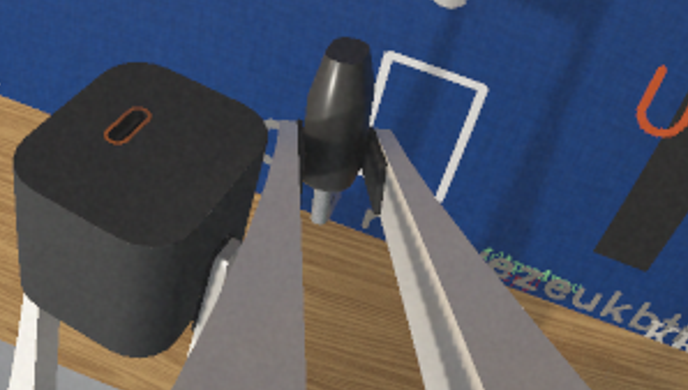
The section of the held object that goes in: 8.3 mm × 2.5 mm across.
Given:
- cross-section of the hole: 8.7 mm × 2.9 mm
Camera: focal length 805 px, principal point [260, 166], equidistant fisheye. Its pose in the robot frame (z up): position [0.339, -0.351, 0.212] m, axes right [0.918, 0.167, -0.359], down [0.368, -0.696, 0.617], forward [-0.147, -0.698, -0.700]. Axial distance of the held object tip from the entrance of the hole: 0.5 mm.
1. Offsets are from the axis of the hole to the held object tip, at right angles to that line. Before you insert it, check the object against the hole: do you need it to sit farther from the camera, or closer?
Farther

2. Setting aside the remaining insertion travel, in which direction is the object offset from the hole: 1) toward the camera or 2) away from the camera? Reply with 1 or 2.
1

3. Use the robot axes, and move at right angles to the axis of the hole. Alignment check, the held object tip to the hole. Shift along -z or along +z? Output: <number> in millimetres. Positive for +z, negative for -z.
-1.2

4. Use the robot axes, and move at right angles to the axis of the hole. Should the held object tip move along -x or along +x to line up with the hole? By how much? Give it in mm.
32.6 mm -x

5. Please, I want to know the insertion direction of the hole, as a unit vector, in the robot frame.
[0.00, -1.00, 0.03]

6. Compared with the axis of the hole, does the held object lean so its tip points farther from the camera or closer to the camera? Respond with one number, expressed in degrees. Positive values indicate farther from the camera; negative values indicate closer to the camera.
-6

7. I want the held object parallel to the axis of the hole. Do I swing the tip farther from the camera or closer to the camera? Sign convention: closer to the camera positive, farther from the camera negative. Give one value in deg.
-6

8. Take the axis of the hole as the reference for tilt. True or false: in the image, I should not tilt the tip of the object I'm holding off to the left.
False

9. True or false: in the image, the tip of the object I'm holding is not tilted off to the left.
True

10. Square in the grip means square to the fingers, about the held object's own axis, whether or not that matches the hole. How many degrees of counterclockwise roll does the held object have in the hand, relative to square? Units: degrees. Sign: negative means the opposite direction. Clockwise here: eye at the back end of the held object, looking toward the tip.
-18

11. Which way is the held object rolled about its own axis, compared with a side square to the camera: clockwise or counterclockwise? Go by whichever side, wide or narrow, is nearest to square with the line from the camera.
Clockwise

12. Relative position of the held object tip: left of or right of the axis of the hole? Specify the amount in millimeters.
31.2 mm right

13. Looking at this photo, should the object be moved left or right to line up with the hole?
It should be moved left.

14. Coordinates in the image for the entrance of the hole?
[128, 125]

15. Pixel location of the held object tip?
[325, 208]

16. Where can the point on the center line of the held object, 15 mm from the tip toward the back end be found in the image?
[338, 121]

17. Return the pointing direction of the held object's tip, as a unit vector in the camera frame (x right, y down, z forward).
[-0.06, 0.80, 0.59]

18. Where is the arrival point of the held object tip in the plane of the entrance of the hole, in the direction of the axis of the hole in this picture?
[324, 210]

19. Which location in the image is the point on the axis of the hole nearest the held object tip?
[128, 122]
